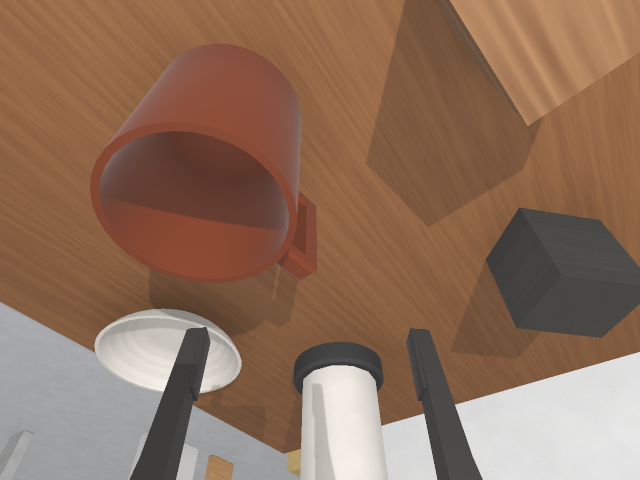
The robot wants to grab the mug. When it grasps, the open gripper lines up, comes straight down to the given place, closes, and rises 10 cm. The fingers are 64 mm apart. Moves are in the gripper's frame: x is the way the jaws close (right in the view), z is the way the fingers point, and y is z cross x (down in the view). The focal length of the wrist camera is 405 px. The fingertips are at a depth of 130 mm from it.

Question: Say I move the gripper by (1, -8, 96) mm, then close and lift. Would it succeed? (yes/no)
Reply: yes

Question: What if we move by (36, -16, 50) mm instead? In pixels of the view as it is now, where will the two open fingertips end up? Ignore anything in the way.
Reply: (320, 201) and (483, 203)

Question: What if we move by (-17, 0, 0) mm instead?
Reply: (156, 334) and (356, 334)

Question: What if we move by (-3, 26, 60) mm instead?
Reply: (235, 260) and (369, 261)

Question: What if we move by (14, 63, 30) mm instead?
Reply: (271, 359) and (403, 360)

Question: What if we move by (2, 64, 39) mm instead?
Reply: (249, 345) and (377, 345)

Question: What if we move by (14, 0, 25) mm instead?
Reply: (260, 277) and (433, 278)

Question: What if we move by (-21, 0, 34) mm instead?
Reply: (169, 259) and (337, 260)

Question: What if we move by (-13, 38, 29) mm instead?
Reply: (205, 329) and (352, 330)
